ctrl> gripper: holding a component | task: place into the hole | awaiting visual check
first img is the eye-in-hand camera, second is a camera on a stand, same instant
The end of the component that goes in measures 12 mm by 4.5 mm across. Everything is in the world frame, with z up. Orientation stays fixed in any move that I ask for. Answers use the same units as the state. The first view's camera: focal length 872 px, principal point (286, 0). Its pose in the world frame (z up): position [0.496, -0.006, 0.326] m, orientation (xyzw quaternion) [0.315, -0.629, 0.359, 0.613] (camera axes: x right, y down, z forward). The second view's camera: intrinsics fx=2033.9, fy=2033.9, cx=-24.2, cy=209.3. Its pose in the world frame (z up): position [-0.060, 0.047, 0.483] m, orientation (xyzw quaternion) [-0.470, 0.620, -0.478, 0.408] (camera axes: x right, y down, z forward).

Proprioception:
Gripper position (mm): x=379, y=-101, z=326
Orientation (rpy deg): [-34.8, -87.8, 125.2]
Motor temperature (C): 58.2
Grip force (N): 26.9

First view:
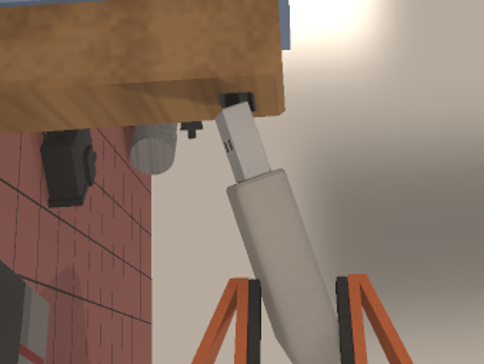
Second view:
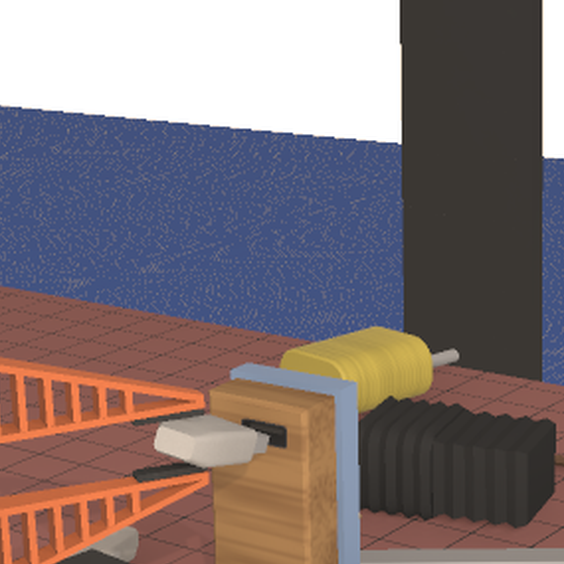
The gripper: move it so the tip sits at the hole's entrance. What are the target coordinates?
x=377, y=-105, z=327
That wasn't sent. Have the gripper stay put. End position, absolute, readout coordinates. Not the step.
x=379, y=-101, z=326
